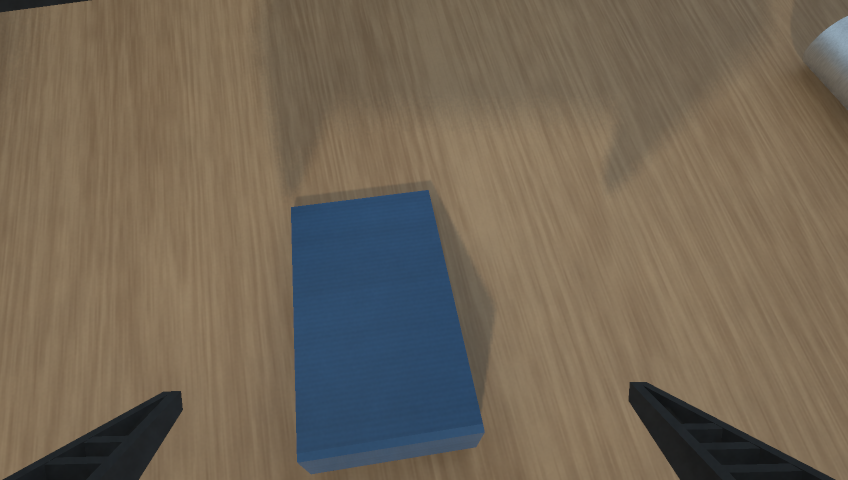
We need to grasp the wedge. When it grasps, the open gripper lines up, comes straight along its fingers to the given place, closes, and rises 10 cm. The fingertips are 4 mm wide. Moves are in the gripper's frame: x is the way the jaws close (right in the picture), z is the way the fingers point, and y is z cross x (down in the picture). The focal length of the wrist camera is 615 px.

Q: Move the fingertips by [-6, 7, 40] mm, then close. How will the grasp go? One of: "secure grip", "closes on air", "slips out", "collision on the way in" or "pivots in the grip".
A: secure grip
